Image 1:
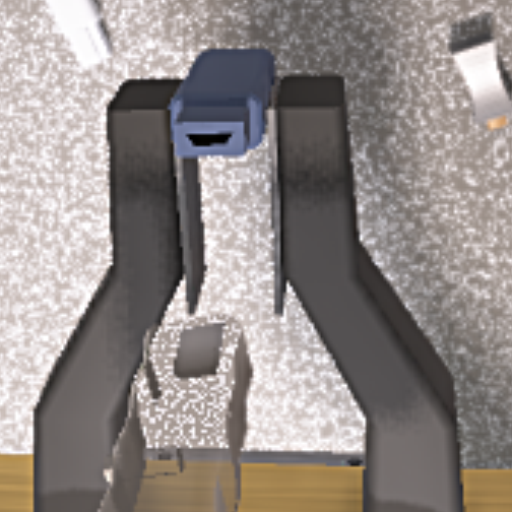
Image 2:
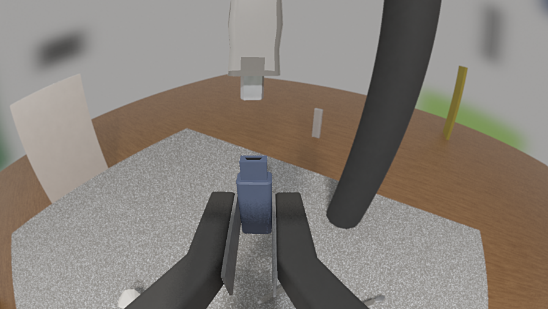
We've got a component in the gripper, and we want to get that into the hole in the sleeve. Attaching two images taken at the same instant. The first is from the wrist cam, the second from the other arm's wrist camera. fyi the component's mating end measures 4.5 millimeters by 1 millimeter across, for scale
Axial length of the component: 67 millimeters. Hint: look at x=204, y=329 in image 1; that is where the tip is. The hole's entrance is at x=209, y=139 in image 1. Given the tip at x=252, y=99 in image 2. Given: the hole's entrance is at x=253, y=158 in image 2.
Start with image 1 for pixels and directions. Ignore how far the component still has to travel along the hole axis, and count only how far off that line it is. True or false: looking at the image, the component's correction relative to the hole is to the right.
False
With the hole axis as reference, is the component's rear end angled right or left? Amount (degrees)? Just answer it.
Right, 3 deg
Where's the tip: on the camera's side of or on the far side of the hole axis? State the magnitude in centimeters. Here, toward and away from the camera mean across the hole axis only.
Far side, 1.18 cm
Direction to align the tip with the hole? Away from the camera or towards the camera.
Towards
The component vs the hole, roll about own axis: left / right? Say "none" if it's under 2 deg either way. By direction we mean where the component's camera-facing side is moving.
Left
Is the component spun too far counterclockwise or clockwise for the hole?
Counterclockwise
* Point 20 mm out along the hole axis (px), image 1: x=182, y=205
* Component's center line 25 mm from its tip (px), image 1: x=176, y=482
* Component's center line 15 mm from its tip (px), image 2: x=254, y=22
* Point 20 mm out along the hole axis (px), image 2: x=250, y=90
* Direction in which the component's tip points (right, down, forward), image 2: [-0.04, 0.86, 0.51]
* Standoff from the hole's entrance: 2.08 cm
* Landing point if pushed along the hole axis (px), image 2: x=255, y=185
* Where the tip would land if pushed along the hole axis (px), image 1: x=228, y=244
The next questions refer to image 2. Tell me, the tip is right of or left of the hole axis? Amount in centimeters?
Right, 0.03 cm
